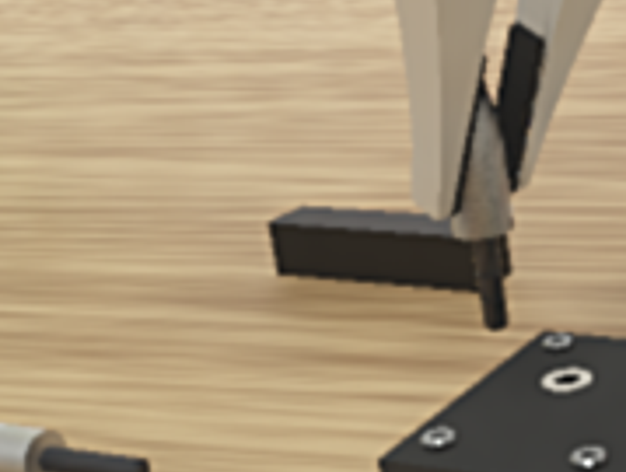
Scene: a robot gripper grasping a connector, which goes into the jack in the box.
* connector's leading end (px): (497, 328)
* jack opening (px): (567, 379)
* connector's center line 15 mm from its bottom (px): (482, 222)
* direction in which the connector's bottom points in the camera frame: [0.10, 0.95, 0.30]
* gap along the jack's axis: 5 mm
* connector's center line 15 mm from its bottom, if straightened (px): (483, 223)
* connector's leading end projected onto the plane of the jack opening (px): (501, 362)

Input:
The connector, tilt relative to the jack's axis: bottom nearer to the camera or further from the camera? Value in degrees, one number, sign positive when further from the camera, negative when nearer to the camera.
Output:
-2

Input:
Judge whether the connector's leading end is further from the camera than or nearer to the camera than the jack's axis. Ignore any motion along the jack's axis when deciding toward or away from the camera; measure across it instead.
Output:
further

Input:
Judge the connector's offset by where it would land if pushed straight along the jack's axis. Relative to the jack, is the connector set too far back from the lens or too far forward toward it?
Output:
Too far back from the lens, 9 mm.

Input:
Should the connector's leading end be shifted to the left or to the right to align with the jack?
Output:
right
